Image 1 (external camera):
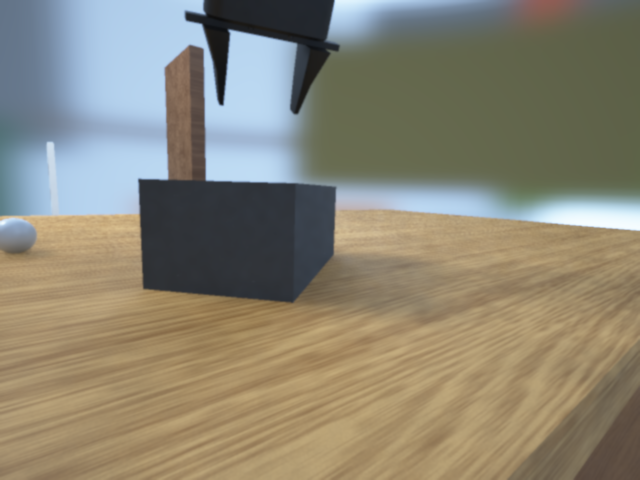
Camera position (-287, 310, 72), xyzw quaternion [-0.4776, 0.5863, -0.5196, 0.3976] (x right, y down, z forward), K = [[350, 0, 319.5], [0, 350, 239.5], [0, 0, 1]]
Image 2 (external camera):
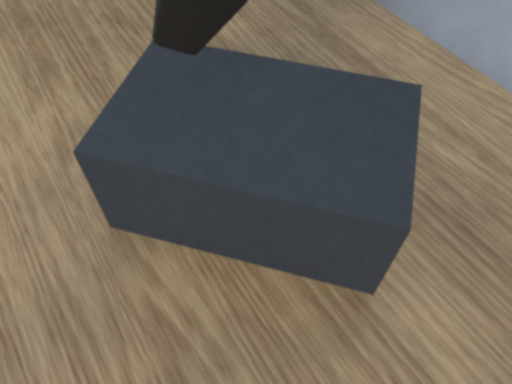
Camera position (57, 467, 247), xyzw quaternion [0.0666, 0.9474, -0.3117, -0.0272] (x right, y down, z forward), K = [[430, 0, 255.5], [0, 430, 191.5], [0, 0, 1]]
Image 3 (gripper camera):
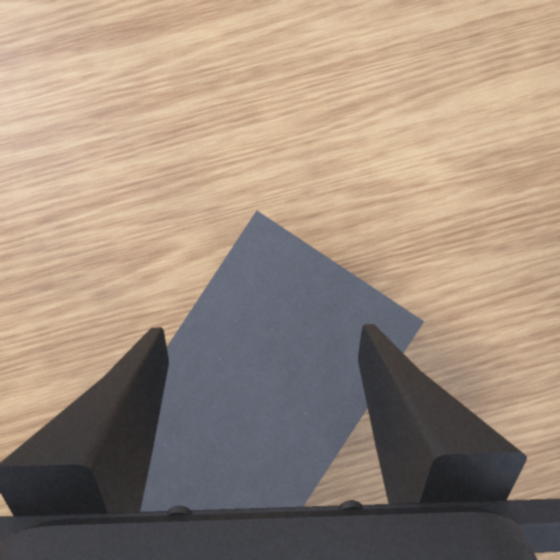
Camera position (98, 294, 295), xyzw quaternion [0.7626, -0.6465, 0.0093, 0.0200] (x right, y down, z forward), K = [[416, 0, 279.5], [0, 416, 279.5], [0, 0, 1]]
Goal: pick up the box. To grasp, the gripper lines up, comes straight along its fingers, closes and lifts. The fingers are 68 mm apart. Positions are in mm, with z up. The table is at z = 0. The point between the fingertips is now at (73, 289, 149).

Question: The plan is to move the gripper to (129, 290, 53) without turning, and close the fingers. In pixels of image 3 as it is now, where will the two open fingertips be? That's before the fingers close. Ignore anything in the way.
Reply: (220, 220) and (337, 219)

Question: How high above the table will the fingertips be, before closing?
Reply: 53 mm

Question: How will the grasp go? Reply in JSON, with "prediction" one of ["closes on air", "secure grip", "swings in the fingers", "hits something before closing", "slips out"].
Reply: {"prediction": "hits something before closing"}

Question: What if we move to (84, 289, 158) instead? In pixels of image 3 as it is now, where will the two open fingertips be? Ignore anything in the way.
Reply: (164, 317) and (372, 315)

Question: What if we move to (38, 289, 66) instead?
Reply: (191, 381) and (314, 379)
